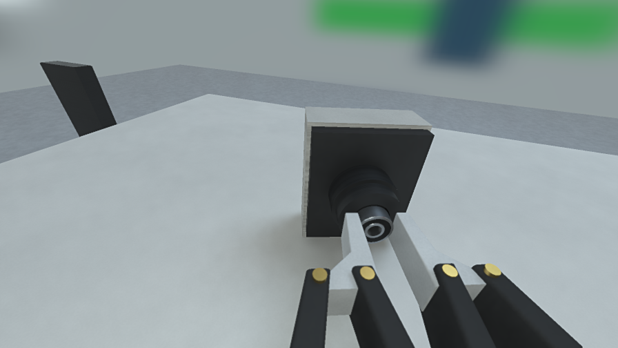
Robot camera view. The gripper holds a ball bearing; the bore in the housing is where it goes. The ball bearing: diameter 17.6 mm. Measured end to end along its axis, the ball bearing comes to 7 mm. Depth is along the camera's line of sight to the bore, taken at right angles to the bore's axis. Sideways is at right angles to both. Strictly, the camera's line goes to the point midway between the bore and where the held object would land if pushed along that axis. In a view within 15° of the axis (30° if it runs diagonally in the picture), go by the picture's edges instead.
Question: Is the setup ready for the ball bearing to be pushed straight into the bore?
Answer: Yes. It's lined up and straight, so push it straight in.
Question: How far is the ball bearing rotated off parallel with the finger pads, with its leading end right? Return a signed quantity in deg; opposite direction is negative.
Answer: 0
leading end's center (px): (370, 220)
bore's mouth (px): (370, 219)
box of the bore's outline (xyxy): [351, 204, 389, 232]
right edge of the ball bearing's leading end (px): (388, 213)
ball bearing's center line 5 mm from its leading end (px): (373, 227)
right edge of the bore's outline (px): (389, 212)
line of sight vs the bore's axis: 47°
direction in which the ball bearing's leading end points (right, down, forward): [-0.07, -0.56, 0.83]
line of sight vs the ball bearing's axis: 47°
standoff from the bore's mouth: 0.2 mm
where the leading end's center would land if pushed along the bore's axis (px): (370, 219)
